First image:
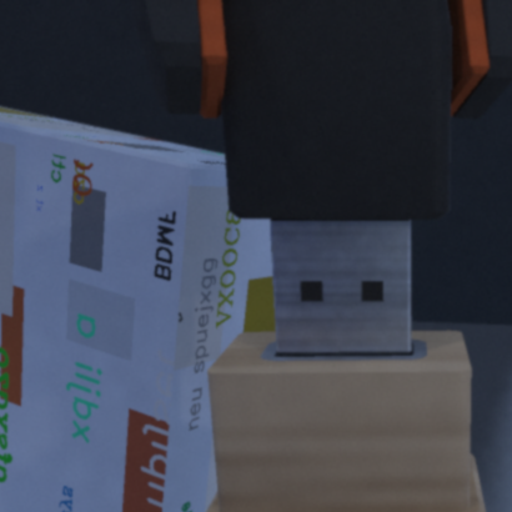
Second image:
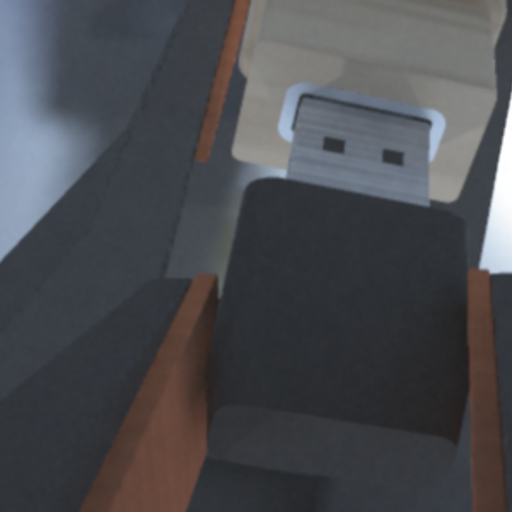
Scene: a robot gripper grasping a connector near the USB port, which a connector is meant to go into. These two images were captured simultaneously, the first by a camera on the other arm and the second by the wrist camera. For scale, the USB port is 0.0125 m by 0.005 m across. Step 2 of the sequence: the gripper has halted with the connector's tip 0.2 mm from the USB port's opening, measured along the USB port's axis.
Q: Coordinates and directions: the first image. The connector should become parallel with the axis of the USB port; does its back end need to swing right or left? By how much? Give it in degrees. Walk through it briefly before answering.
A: Tip at (346, 348)
20 mm back along its center line: (339, 119)
If it were straight, that would be at (338, 119)
The difference has a component of 0.8 px right
At about 11.89 px/mm, that's 0.8 / 11.89 = 0.1 mm
Its back end leans asin(0.1 / 20) = 0° that way
Final answer: 0 deg
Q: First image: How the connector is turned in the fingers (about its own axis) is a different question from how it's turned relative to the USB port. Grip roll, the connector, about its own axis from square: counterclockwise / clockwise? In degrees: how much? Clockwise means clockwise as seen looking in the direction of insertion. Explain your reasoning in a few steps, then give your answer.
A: Across its tip, its midline runs from (280, 348) to (411, 347)
Square in the fingers, that would run from (280, 353) to (408, 343)
So it's rolled about 17° clockwise
Final answer: clockwise, 17 deg
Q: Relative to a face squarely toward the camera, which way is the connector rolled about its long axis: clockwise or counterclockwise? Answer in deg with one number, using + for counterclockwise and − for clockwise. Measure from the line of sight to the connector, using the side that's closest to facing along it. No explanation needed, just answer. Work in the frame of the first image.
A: -5
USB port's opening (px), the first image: (345, 349)
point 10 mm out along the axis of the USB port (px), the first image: (342, 240)
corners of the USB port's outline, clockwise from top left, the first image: (281, 343), (413, 342), (414, 356), (272, 357)
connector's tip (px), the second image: (361, 127)
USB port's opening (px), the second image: (361, 125)
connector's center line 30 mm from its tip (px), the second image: (335, 410)
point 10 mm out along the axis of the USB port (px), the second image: (354, 203)
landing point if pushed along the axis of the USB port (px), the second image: (361, 125)
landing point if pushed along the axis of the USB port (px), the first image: (346, 349)
